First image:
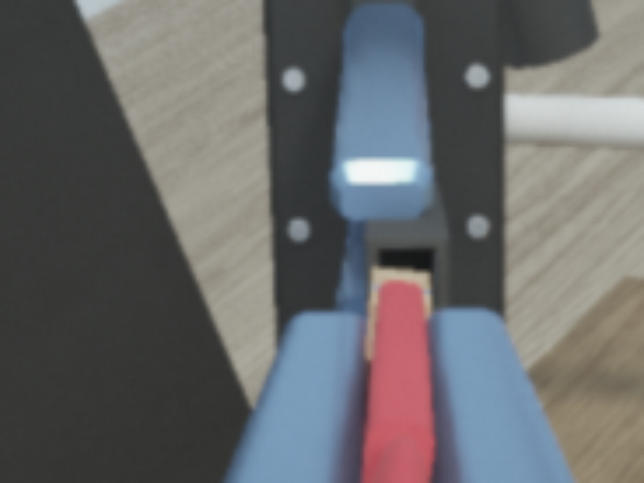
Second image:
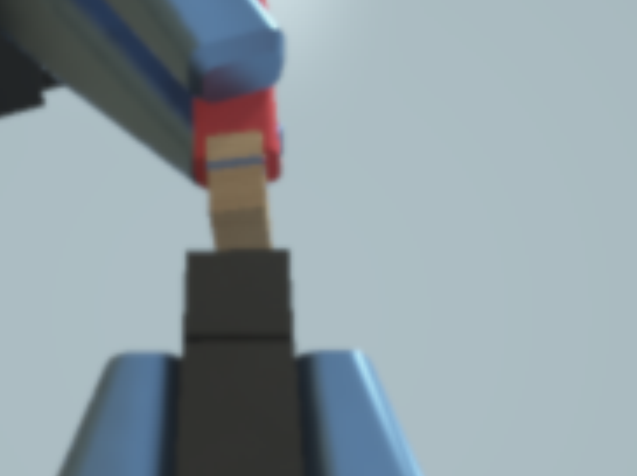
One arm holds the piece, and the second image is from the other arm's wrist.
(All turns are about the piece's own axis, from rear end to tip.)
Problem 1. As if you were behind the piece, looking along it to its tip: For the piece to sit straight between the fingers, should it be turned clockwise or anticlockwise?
anticlockwise
